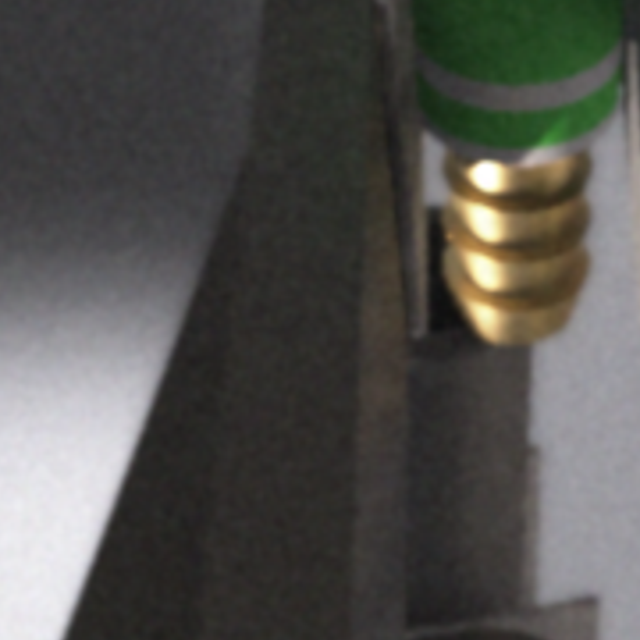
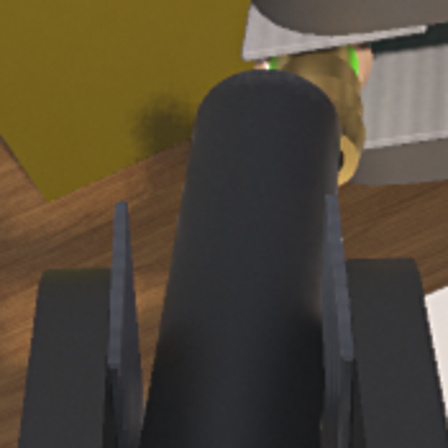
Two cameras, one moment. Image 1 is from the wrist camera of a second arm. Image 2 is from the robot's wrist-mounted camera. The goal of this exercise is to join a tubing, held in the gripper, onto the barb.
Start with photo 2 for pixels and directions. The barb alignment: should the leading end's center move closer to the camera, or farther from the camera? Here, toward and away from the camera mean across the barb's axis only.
Farther
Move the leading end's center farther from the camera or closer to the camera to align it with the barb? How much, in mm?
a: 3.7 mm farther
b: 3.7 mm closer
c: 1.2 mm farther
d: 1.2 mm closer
a
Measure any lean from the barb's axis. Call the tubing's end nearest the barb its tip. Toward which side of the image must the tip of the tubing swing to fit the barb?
Left
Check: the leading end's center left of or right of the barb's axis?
Left
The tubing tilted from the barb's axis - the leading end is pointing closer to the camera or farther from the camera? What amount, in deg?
Farther, 1°
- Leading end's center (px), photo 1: (430, 275)
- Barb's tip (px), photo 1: (517, 306)
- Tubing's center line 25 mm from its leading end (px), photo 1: (430, 569)
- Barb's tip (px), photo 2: (320, 160)
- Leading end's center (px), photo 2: (267, 129)
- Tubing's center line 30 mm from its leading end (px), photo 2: (233, 418)
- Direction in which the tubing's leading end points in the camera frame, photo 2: [0.11, -0.71, 0.69]
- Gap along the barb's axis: 0.6 mm
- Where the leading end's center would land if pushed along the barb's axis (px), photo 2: (267, 124)
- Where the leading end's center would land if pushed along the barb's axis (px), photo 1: (430, 266)
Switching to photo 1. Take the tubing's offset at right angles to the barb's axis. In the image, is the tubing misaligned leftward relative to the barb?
Yes
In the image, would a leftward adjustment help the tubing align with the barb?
No
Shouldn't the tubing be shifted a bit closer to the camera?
Yes
